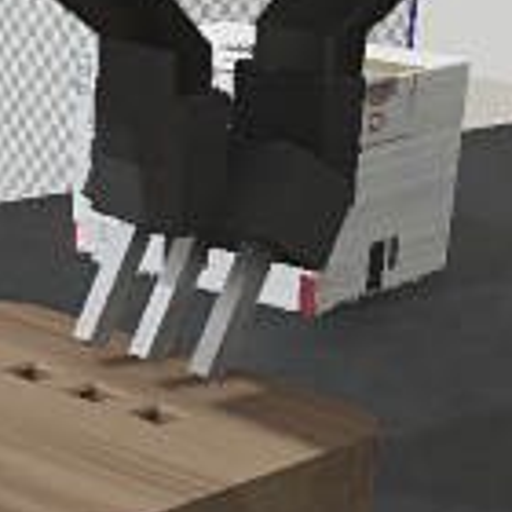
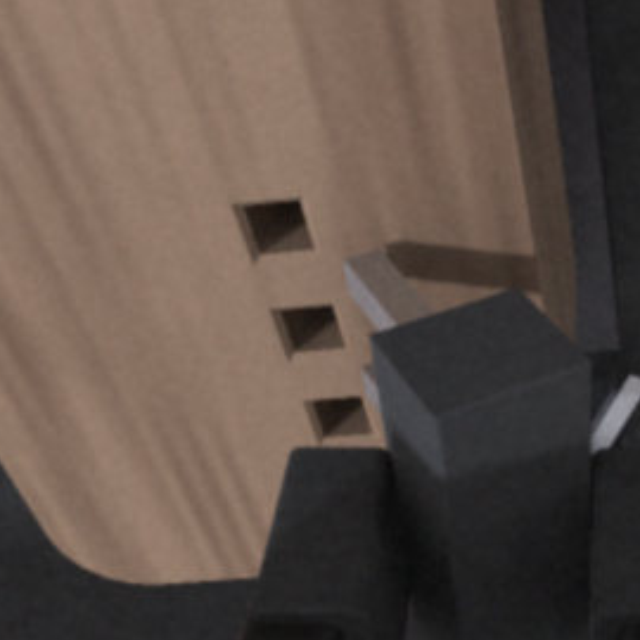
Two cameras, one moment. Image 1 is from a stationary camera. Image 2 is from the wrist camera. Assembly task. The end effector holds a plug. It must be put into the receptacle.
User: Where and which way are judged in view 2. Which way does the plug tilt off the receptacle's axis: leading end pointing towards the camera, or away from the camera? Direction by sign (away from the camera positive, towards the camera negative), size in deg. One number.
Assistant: 13

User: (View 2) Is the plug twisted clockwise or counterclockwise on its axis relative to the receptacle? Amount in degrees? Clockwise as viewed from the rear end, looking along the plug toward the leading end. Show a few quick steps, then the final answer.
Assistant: Across its leading end, its midline runs from (363, 380) to (397, 369)
Matched to the receptacle, that would run from (364, 382) to (396, 368)
So it's rolled about 6° clockwise
=> 6° clockwise

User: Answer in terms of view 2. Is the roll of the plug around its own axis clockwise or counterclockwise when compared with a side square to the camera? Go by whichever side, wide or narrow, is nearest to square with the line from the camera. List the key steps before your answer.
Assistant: Across its leading end, its midline runs from (363, 380) to (397, 369)
Square to the camera, that would run from (365, 385) to (394, 364)
So it's rolled about 23° clockwise
=> Clockwise

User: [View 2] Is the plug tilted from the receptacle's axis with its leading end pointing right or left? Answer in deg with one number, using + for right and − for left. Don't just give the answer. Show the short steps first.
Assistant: Leading end at (380, 375)
30 mm back along its center line: (521, 559)
If it were straight, that would be at (336, 609)
The difference has a component of 167.9 px right
At about 12.05 px/mm, that's 167.9 / 12.05 = 13.9 mm
Its rear end leans asin(13.9 / 30) = 28° that way, so its leading end points left
=> -28

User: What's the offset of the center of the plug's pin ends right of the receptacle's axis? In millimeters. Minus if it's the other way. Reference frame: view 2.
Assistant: 7.4
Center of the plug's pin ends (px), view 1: (145, 359)
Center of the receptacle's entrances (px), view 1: (95, 391)
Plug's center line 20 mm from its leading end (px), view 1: (201, 224)
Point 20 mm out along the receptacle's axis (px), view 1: (100, 247)
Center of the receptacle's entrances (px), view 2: (312, 333)
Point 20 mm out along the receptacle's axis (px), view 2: (276, 472)
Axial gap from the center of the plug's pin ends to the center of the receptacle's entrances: 3.9 mm
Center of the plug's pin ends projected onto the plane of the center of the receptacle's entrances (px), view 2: (385, 350)
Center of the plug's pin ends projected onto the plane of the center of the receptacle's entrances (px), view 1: (143, 386)

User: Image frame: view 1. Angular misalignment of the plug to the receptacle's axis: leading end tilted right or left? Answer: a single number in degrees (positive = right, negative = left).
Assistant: -20

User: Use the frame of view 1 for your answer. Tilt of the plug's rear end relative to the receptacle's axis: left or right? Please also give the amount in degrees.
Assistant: 20° right
